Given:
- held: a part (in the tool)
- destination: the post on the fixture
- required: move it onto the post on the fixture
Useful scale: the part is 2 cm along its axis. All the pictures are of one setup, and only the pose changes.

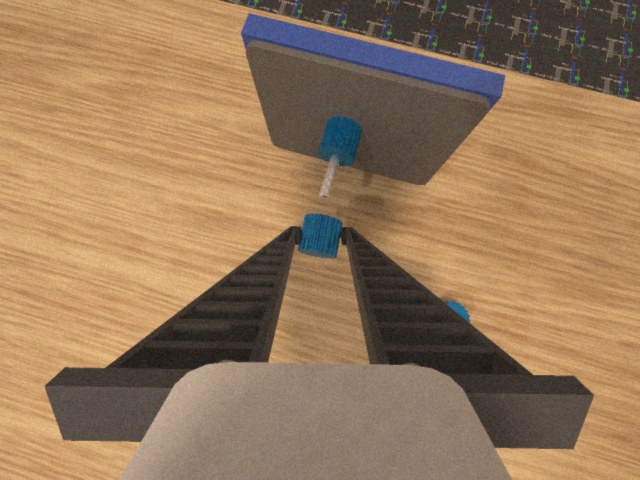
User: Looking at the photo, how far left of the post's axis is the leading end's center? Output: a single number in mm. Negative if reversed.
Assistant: -3.7

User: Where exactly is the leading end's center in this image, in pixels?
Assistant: [323, 219]

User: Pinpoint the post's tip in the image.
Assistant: [323, 198]

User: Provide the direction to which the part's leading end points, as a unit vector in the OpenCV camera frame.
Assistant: [0.19, -0.96, 0.20]

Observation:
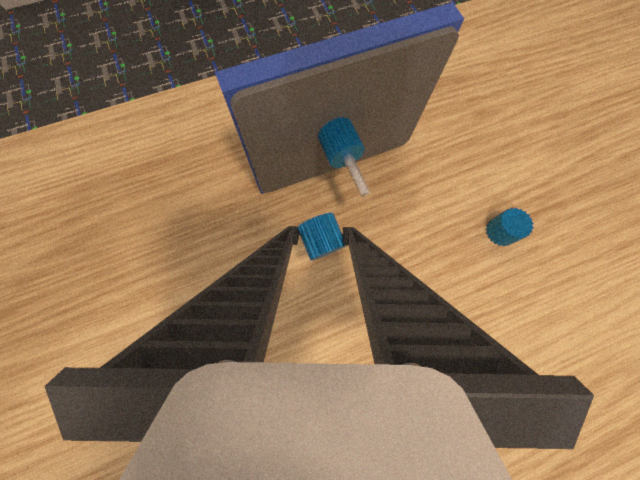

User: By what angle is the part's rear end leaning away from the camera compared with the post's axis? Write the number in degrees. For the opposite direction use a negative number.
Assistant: +8

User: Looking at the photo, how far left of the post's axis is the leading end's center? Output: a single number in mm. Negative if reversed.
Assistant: +31.6

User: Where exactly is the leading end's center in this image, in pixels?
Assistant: [315, 220]

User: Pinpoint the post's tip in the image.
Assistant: [366, 195]

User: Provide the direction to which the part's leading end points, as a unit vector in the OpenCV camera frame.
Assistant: [-0.38, -0.92, 0.13]

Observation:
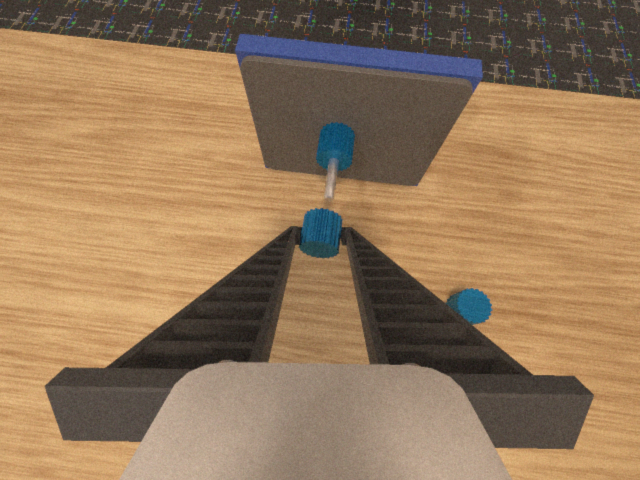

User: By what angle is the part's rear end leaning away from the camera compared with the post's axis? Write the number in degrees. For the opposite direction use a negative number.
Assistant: -6

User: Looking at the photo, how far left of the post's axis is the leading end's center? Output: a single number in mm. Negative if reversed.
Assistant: +1.5

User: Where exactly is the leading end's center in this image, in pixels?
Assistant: [323, 218]

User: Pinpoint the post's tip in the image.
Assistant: [328, 199]

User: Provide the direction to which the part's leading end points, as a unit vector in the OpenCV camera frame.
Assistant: [0.13, -0.88, 0.45]

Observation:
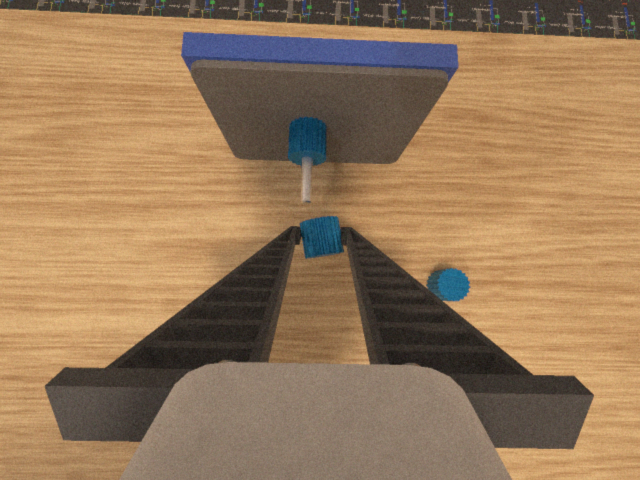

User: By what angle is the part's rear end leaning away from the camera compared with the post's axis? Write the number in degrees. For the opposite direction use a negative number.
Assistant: +3

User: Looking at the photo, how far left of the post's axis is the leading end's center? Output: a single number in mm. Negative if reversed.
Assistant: -7.4

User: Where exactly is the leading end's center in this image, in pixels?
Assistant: [318, 220]

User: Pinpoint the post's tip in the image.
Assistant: [306, 203]

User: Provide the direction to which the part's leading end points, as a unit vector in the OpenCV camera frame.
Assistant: [-0.16, -0.98, 0.10]

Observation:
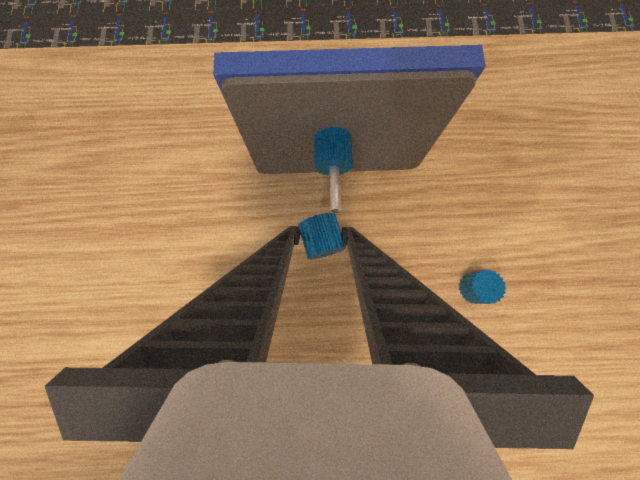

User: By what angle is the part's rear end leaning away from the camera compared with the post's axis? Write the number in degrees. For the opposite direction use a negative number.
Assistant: +1

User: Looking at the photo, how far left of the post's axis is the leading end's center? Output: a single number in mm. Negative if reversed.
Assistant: +11.0

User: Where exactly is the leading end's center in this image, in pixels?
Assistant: [316, 220]

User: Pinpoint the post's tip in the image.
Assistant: [336, 211]

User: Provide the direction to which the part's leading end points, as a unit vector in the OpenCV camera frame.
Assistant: [-0.28, -0.94, 0.20]
